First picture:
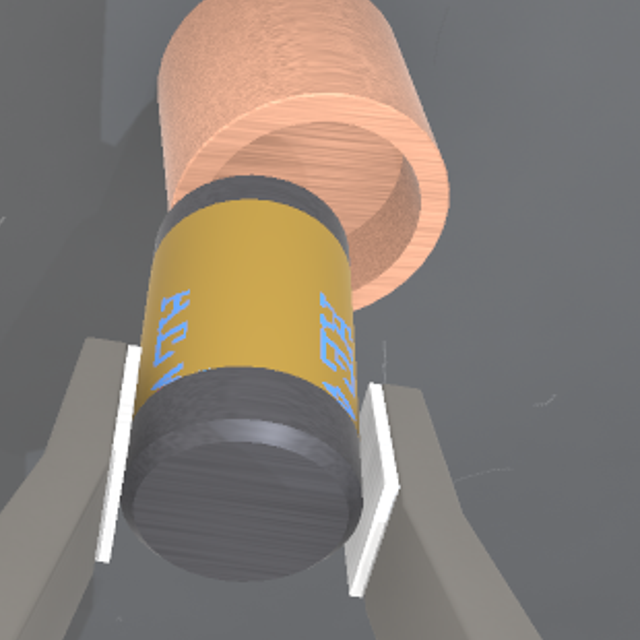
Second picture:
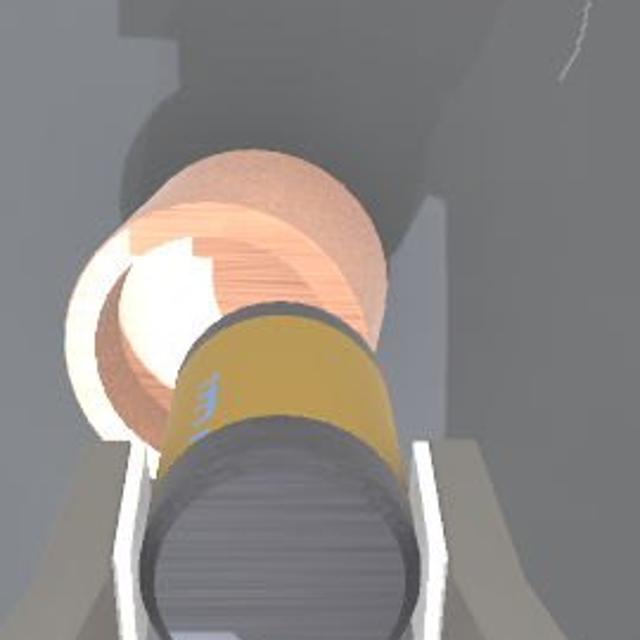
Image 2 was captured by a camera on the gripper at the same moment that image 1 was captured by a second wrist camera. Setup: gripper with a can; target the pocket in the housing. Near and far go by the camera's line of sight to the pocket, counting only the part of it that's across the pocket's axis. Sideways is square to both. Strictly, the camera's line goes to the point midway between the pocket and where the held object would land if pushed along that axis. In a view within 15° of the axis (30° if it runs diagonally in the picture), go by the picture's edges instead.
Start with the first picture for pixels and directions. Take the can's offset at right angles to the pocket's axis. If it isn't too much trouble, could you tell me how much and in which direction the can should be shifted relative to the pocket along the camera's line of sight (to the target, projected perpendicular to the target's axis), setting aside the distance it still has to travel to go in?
6.2 mm away from the camera
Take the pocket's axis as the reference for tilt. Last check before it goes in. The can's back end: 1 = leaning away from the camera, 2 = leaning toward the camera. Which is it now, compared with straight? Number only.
2
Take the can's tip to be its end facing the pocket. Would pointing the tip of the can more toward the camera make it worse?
No
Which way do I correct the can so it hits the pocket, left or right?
right
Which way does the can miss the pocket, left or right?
left
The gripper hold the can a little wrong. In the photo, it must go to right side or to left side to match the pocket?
Right side
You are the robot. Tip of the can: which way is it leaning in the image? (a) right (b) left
a
